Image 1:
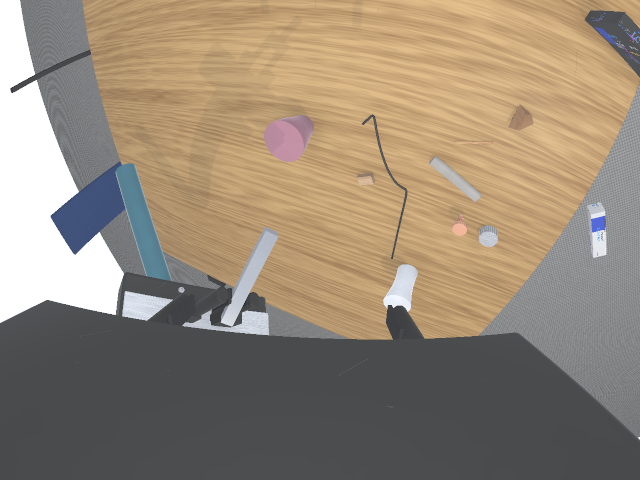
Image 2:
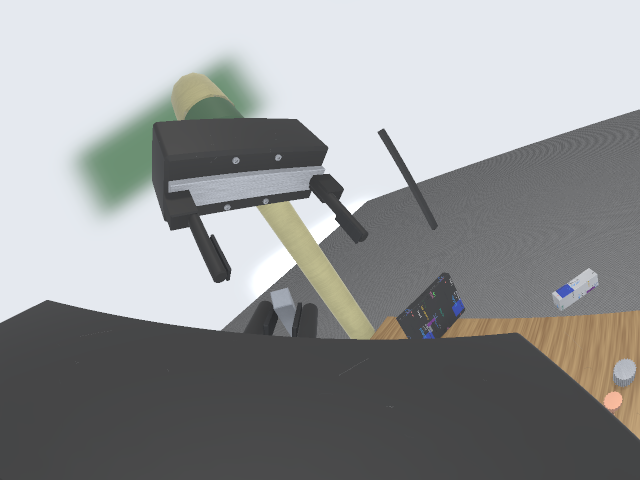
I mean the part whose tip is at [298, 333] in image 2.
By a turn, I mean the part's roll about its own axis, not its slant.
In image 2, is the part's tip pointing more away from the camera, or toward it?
Away
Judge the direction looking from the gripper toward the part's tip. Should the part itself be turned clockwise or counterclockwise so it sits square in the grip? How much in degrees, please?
Clockwise, 18 degrees
